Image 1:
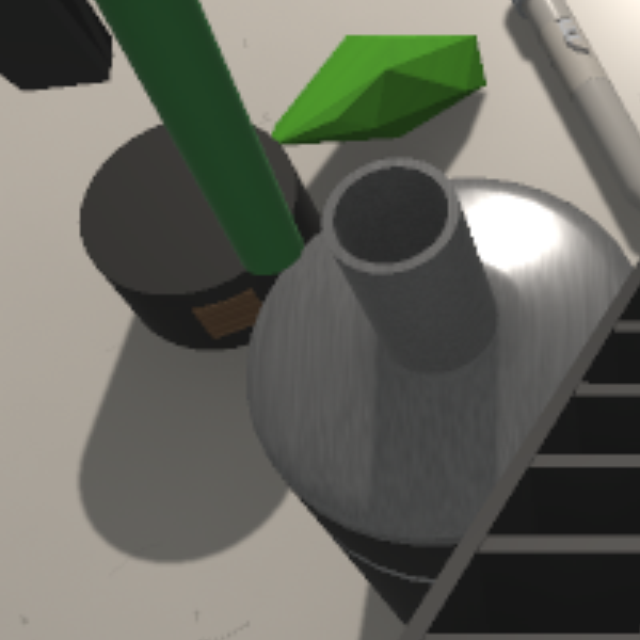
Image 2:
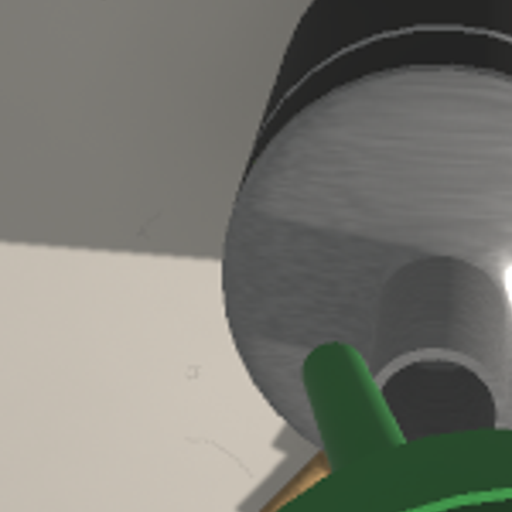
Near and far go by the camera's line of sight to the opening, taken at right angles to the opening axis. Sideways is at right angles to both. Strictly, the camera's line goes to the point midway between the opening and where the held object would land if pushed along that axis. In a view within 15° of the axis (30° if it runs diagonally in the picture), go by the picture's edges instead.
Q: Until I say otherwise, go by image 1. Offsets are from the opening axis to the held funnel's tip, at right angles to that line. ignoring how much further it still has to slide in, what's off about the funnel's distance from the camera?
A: it's too close
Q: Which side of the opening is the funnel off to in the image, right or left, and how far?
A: Left, 14.5 mm
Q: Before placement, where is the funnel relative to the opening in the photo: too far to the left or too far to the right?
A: It's too far to the left.
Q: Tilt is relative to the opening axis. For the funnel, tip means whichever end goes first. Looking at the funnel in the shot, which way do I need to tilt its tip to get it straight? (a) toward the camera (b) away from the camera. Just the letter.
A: b
